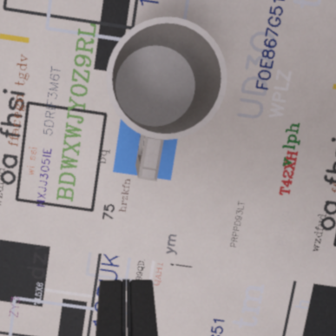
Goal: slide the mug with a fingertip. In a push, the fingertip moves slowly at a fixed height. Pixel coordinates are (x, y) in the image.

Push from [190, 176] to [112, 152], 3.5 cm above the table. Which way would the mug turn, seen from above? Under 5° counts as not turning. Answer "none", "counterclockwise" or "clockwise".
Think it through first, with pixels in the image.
In the image, it goes mostly left.
The center of mass is at [157, 93].
The push's line passes below the center of mass.
Pushing left, below the center of mass, turns it clockwise.
Answer: clockwise
